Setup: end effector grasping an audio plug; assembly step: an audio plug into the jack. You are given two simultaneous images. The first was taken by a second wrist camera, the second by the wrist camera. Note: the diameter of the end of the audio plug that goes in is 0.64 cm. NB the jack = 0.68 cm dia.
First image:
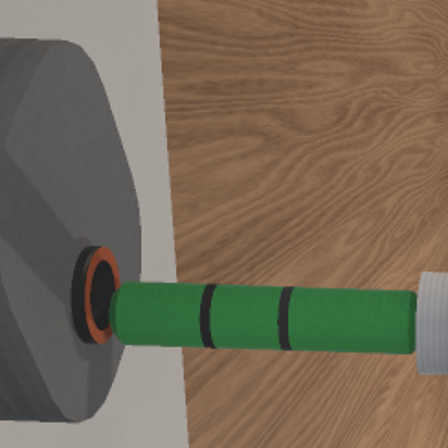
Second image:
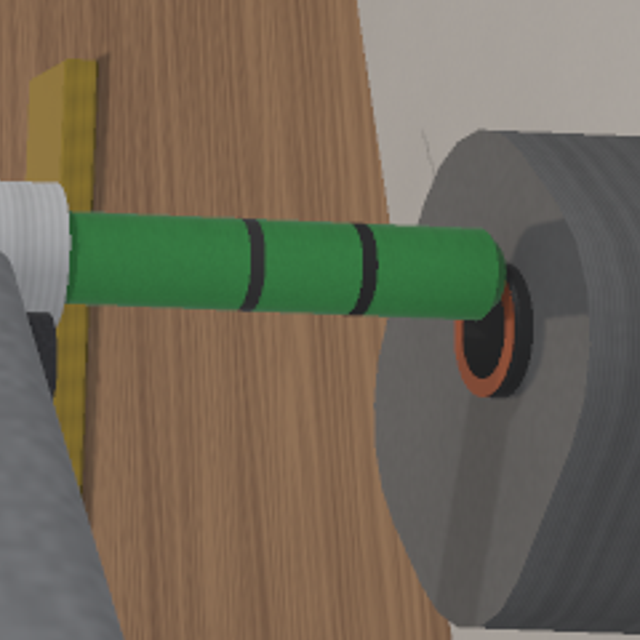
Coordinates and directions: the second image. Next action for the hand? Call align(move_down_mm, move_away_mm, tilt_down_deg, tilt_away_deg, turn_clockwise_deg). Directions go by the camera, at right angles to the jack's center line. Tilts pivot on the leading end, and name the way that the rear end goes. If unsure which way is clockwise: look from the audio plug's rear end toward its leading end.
align(3.8, 1.2, 0, 0, 0)
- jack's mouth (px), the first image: (102, 295)
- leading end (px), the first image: (117, 312)
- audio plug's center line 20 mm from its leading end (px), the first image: (320, 319)
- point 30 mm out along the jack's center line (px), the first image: (416, 306)
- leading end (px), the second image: (491, 275)
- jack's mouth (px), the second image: (483, 329)
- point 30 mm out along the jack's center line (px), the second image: (50, 312)
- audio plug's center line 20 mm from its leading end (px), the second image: (199, 263)
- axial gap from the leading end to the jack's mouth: 0.2 mm
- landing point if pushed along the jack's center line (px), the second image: (493, 275)
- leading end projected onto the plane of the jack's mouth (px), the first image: (115, 312)
